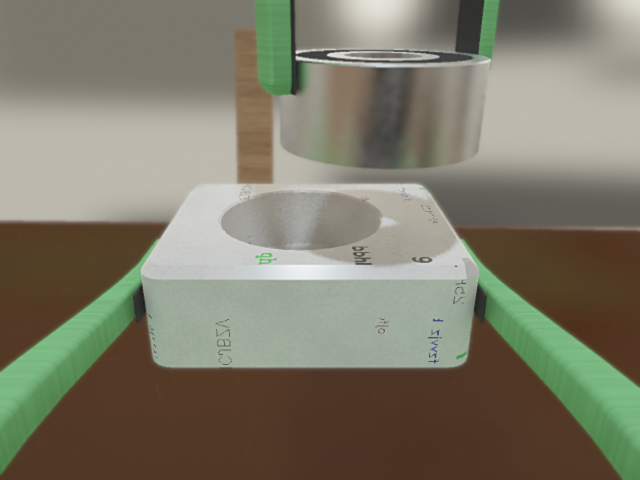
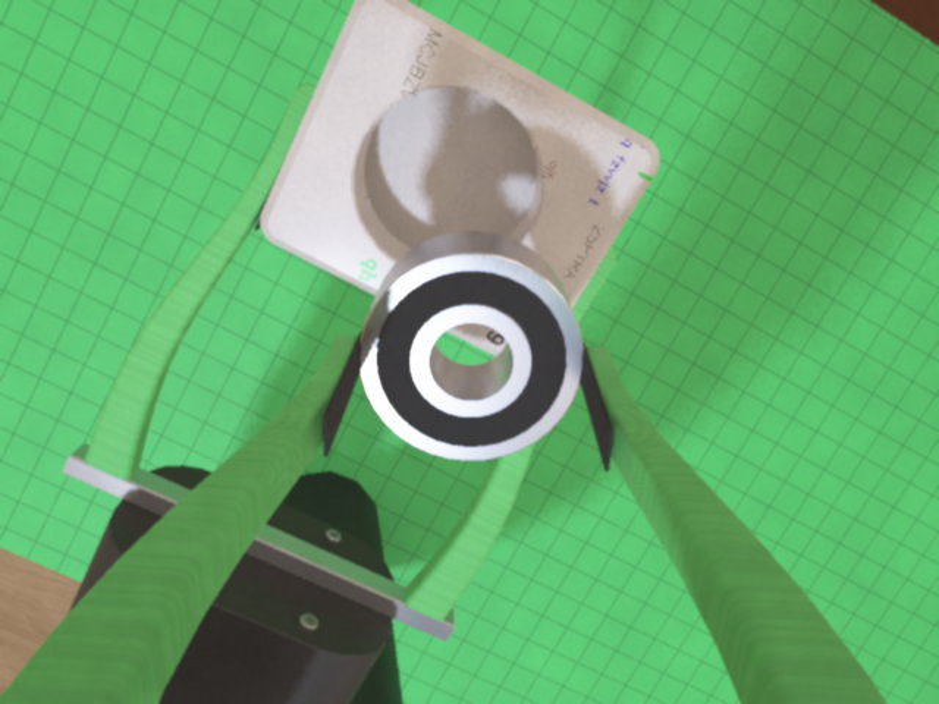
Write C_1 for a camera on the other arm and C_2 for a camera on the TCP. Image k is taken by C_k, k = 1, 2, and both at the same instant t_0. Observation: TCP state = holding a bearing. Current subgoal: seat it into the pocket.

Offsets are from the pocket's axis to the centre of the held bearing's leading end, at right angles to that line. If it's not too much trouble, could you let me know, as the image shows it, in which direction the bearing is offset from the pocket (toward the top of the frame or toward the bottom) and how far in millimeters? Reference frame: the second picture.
Toward the bottom of the frame, 24.6 mm

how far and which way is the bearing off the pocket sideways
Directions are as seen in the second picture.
5.6 mm right

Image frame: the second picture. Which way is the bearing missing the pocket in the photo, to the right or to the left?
It's missing it to the right.
